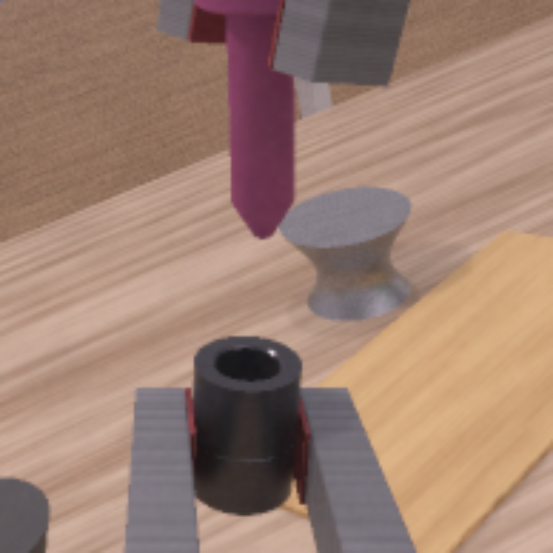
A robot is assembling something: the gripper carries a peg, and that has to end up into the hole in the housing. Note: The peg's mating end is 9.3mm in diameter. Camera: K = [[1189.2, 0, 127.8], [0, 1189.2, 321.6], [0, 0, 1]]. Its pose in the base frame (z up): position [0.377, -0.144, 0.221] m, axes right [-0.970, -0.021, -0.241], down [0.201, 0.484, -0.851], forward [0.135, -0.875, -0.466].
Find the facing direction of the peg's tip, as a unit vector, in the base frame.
[0.18, 0.02, -0.98]
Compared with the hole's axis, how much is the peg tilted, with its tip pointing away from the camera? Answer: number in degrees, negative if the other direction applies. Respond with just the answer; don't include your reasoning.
-1
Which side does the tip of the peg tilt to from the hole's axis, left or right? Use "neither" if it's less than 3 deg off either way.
right
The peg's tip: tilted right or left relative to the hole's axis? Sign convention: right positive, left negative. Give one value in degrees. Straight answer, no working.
4
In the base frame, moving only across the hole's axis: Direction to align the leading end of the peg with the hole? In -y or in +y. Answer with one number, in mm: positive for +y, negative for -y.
-1.2
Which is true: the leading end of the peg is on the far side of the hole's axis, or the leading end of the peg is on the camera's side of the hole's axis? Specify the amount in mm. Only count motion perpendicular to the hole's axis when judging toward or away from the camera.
1.1 mm to the camera's side
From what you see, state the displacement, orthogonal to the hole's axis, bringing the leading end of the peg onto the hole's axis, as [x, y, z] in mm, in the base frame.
[1.1, -1.2, 0.3]
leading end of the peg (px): [263, 235]
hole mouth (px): [247, 362]
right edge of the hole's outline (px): [281, 364]
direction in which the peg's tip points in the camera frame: [0.07, 0.88, 0.47]
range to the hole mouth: 19.3 cm
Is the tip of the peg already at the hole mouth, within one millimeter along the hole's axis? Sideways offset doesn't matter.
no
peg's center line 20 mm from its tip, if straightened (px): [270, 107]
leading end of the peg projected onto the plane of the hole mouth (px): [255, 366]
